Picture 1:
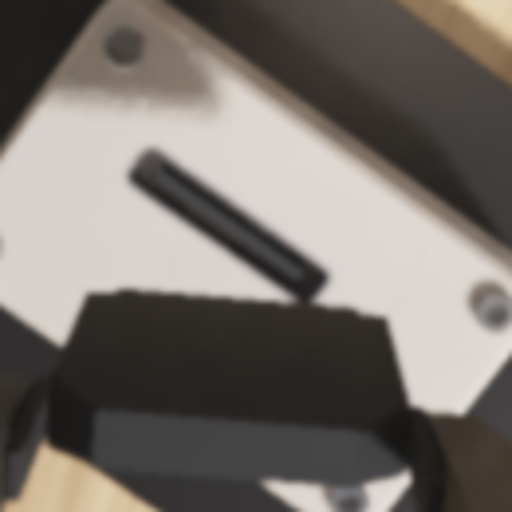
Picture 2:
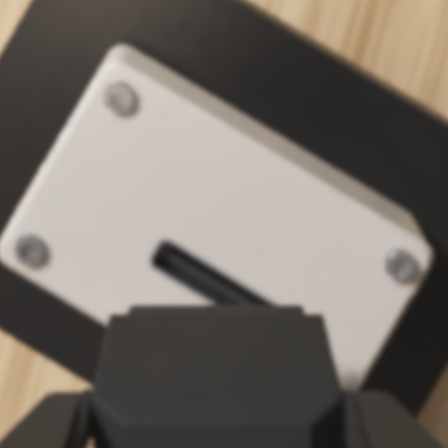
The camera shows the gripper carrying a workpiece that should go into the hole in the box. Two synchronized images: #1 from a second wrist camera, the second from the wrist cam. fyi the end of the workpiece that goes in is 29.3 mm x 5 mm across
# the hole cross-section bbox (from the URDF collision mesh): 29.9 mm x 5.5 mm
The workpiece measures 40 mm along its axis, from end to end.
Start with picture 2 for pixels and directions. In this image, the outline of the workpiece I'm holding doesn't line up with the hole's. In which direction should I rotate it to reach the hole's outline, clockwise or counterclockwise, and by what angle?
Clockwise, 31°.

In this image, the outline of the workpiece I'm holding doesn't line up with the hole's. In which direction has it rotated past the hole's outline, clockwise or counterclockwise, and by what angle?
Counterclockwise, 31°.

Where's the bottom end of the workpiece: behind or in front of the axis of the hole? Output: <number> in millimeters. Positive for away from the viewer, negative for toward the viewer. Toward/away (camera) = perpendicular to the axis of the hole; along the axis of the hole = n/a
-4.8

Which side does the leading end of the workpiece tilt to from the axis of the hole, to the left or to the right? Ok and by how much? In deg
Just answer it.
0 deg
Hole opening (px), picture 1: x=229, y=227
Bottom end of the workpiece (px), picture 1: x=236, y=316
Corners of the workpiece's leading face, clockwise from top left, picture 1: x=112, y=285, x=362, y=306, x=358, y=347, x=109, y=326
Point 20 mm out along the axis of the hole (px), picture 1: x=225, y=268
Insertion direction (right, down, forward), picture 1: [-0.01, -0.15, 0.99]
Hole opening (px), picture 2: x=225, y=292
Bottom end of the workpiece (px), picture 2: x=216, y=318
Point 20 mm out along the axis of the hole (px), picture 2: x=226, y=339
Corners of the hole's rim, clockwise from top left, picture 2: x=163, y=238, x=302, y=321, x=287, y=346, x=148, y=263
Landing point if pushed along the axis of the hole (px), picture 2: x=215, y=266
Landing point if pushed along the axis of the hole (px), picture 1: x=239, y=263

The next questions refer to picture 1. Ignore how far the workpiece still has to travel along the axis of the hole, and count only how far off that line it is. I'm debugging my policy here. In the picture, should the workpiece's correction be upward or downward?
Upward

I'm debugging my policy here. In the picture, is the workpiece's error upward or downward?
Downward
